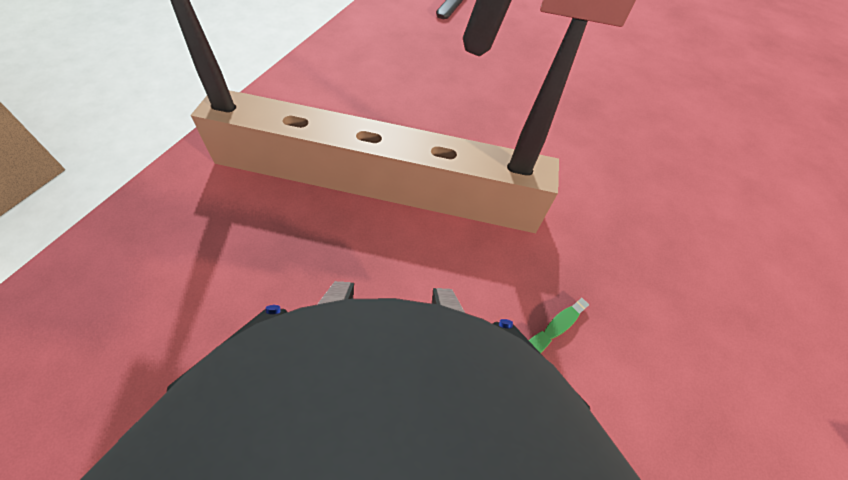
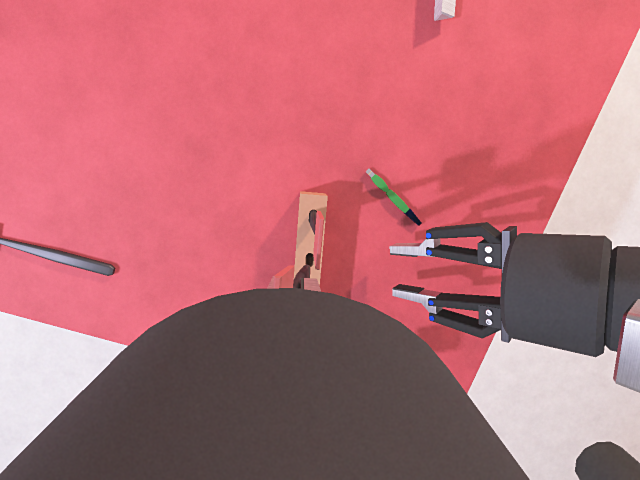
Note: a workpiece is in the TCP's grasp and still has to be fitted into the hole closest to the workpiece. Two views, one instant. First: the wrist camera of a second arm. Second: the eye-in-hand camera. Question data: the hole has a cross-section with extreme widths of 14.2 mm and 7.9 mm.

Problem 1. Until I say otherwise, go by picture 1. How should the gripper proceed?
Tilt the workpiece's back end 11° left and 5° closer to the camera, pivoting on its leading end. Shift the workpiece 5.1 mm left and 3.8 mm closer to the camera. Then guide it straight in.
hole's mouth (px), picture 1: (443, 152)
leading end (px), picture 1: (473, 52)
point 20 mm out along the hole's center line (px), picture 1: (448, 123)
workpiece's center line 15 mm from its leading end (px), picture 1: (487, 16)
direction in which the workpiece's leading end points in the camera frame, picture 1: [-0.28, 0.57, 0.77]
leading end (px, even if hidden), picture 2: (306, 272)
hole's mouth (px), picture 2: (309, 260)
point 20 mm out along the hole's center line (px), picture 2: (310, 266)
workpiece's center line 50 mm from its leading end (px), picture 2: (301, 280)
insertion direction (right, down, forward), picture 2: [-0.05, -0.20, 0.98]
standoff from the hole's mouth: 55.8 mm
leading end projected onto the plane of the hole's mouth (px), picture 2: (305, 254)
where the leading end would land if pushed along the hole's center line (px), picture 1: (454, 149)
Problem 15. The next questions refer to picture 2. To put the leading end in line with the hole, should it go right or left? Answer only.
right
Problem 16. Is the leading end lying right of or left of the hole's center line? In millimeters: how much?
left, 3.6 mm
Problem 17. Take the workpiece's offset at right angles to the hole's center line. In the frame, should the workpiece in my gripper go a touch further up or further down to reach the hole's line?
down
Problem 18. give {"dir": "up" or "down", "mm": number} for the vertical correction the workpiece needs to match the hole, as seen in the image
{"dir": "down", "mm": 5.3}
